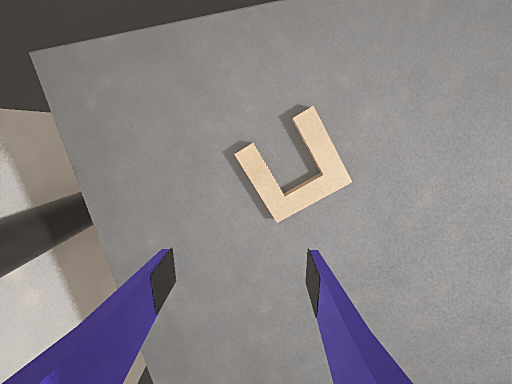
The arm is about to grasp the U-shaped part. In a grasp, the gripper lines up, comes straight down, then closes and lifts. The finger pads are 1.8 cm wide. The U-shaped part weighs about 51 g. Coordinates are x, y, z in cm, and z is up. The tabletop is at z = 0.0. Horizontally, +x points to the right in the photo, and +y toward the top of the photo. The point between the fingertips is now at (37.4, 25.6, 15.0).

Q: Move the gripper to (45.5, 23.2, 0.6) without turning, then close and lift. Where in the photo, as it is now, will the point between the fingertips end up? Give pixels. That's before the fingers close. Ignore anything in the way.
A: (326, 209)

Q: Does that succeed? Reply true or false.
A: false

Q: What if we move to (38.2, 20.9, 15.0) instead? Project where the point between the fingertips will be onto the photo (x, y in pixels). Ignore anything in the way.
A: (256, 344)

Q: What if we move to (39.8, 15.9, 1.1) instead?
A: (272, 270)

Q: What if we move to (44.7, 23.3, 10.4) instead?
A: (354, 256)

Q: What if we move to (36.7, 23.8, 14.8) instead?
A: (225, 292)

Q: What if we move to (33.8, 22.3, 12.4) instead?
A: (186, 286)

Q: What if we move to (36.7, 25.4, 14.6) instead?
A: (226, 263)

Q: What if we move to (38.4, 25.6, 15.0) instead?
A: (260, 265)

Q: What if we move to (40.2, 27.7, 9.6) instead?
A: (288, 190)
